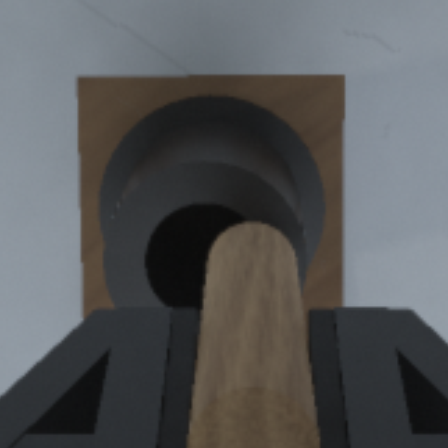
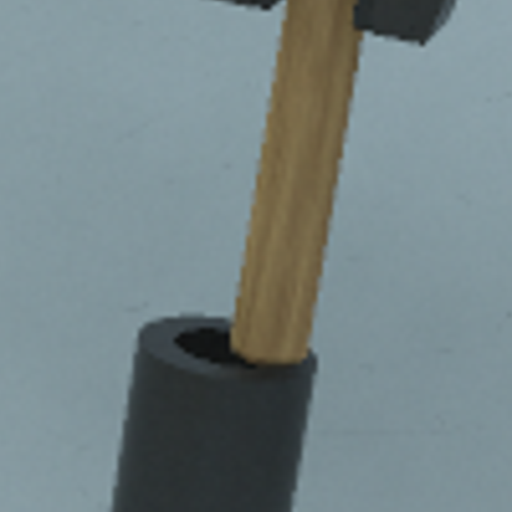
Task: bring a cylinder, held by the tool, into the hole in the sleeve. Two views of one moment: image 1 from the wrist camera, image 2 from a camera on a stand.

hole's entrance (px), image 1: (205, 262)
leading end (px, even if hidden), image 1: (252, 264)
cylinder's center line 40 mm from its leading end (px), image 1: (253, 402)
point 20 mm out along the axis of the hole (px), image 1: (197, 322)
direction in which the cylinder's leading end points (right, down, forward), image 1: [0.00, -0.21, 0.98]
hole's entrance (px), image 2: (227, 347)
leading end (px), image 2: (266, 356)
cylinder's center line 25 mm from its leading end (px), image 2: (321, 38)
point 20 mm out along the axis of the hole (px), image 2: (268, 96)
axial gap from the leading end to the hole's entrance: 0 mm
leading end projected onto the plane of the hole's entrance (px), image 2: (266, 358)
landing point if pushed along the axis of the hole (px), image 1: (252, 263)
